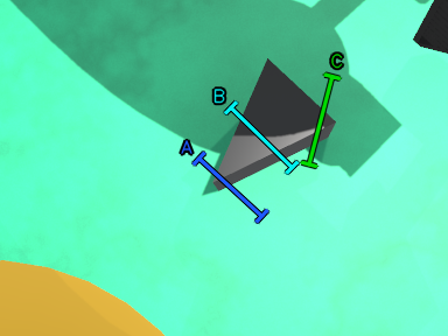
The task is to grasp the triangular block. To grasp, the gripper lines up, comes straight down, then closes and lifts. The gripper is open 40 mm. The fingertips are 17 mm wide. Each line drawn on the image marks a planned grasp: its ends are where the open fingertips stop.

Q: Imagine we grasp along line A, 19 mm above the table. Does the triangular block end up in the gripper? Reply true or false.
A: true
